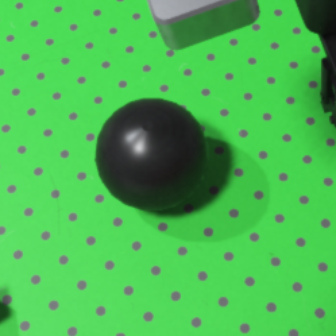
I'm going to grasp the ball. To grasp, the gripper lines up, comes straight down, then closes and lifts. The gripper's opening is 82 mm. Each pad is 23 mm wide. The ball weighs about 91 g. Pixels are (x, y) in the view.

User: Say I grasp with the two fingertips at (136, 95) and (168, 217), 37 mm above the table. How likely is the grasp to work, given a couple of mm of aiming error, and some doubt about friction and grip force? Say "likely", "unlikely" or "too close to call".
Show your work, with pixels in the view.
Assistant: Way in: clear.
The fingers overlap it by 29 mm from their tips.
Width at the pads: 64 mm
Once gripped, the pads press on it about 10° from head-on.
Weight: about 91 g
Center of mass: (151, 154), 1 mm horizontally from the middle of where it's gripped
The pads can hold that.
Answer: likely
